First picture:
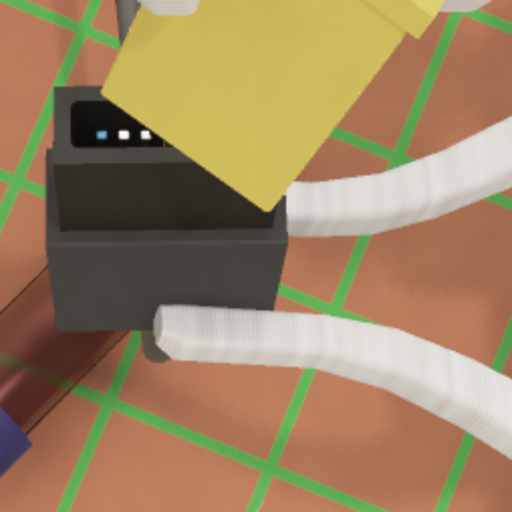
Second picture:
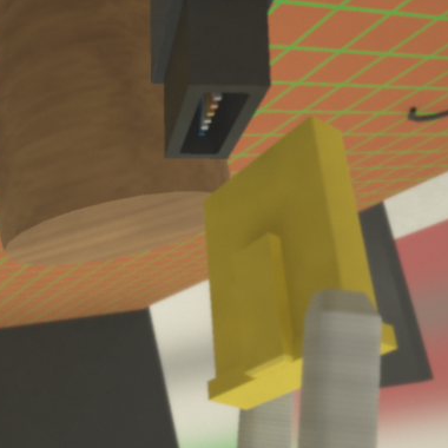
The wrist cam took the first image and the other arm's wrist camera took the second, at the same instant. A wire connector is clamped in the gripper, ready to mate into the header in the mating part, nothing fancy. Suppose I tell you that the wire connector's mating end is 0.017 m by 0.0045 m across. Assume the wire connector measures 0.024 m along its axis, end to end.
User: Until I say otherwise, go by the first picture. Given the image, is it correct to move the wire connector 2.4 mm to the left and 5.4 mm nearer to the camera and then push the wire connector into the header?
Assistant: No. That move goes the wrong way. Swing the wire connector's tail end 19° to the left and 3° nearer to the camera, pivoting on its leading end. Roll it 30° anticlockwise, as seen from its tail end. Shift the wire connector 2.4 mm to the left and 5.4 mm further from the camera. Then push it straight in.
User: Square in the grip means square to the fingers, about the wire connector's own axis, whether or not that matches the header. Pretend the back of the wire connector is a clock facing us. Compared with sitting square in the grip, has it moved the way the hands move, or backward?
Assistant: It has moved the way the hands move, 29°.
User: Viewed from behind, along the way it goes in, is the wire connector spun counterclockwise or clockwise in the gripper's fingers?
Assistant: clockwise
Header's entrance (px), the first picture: [168, 123]
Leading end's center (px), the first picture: [195, 138]
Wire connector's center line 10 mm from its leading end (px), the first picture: [244, 58]
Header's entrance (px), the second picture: [211, 126]
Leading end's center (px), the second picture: [266, 167]
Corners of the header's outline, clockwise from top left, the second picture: [202, 92], [251, 92], [217, 154], [178, 154]
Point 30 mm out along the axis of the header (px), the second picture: [218, 396]
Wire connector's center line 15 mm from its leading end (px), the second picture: [282, 287]
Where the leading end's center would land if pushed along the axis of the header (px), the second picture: [264, 120]
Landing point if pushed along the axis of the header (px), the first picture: [192, 177]
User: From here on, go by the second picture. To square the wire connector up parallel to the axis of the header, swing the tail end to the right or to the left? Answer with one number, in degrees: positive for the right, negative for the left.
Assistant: -3
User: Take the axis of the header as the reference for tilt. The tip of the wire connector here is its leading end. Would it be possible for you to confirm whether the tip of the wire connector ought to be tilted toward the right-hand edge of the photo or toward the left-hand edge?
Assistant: It ought to be tilted toward the right-hand edge.
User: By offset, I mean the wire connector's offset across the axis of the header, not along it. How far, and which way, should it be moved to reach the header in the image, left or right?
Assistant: 5.9 mm left
